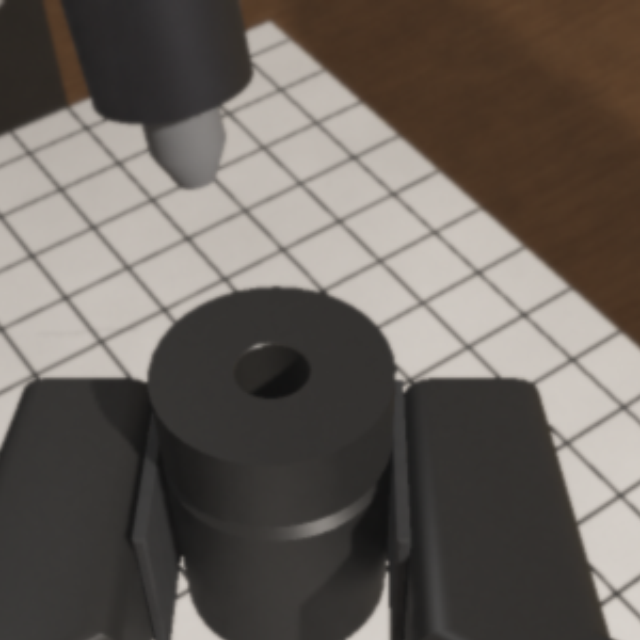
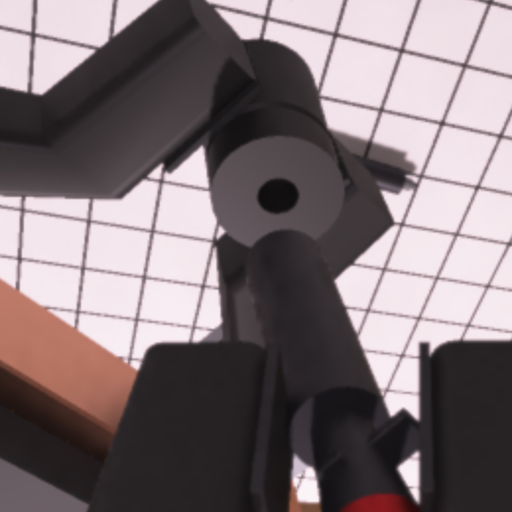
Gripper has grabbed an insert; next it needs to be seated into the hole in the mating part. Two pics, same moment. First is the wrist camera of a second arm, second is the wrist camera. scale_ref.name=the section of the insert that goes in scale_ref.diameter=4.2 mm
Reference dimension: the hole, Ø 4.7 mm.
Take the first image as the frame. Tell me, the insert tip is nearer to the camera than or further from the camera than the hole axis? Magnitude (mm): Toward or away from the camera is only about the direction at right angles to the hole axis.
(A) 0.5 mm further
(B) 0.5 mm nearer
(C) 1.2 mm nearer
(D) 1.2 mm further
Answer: D

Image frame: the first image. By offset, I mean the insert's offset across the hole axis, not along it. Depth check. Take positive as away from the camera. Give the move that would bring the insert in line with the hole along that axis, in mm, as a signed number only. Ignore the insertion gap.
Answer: -1.2

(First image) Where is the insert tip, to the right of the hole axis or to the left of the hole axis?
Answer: Left

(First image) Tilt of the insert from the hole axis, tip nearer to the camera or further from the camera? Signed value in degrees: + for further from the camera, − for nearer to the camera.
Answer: -10

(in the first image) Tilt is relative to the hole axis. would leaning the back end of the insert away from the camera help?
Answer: no

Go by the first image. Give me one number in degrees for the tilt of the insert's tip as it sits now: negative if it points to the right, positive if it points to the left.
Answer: -7°

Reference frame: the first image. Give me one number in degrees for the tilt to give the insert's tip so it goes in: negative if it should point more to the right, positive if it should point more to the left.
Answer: +7°
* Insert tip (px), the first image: (196, 179)
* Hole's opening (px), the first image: (272, 370)
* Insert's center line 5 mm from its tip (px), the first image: (173, 88)
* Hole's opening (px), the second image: (278, 196)
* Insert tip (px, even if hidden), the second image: (278, 246)
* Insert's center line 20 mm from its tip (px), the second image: (309, 337)
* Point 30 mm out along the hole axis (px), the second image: (314, 371)
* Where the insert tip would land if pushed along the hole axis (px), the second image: (263, 174)
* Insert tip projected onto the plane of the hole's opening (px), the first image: (219, 361)

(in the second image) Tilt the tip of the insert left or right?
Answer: Right
